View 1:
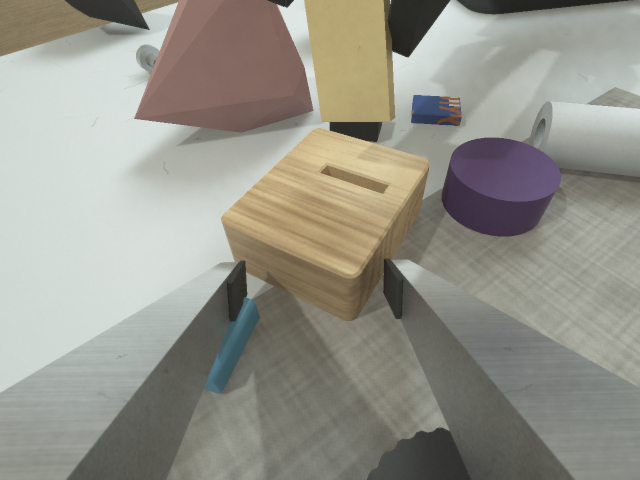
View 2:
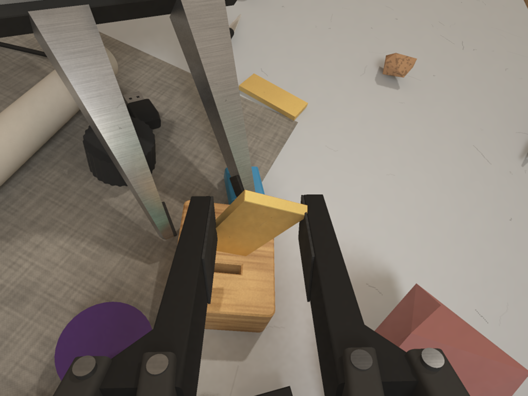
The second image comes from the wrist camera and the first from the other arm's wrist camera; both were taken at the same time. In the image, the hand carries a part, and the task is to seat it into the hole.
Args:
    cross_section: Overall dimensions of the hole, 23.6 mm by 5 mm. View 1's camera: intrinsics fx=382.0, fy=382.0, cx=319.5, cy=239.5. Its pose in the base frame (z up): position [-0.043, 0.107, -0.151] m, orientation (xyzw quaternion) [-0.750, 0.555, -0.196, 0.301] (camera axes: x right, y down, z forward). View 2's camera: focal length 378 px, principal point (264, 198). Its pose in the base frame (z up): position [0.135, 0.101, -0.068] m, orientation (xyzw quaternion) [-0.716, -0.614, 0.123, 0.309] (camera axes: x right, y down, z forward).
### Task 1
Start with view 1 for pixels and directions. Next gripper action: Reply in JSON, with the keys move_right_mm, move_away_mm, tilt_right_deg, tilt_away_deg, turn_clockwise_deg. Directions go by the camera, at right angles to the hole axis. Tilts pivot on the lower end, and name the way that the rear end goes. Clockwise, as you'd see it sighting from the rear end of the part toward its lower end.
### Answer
{"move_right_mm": -0.5, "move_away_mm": -1.0, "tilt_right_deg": 8, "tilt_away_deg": -16, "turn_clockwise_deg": 1}
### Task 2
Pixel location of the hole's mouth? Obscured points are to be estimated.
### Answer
(353, 177)
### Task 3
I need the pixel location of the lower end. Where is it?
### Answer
(357, 120)
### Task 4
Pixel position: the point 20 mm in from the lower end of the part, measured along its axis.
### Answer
(349, 46)
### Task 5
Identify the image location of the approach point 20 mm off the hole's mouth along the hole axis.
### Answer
(355, 124)
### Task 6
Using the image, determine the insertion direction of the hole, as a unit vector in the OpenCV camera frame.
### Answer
[0.04, 0.67, 0.74]
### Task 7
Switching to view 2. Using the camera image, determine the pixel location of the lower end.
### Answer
(222, 247)
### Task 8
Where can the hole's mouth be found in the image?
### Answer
(217, 267)
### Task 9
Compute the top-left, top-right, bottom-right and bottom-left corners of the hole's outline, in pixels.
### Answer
(192, 259), (241, 264), (241, 274), (191, 269)
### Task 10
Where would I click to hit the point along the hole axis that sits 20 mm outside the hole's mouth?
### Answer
(221, 246)
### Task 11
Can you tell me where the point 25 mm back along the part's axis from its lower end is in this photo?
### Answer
(244, 229)
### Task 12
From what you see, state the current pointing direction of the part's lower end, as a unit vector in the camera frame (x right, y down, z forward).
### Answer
[-0.43, 0.38, 0.82]
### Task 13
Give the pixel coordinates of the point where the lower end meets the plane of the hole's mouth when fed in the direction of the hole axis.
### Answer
(216, 269)
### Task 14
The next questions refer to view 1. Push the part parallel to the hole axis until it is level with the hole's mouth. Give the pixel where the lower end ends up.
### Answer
(355, 175)
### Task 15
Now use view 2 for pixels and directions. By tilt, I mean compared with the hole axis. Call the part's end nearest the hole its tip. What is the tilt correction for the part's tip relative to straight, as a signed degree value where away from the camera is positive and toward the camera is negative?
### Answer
-10°
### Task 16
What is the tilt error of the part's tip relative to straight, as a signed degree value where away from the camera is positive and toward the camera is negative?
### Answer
+10°
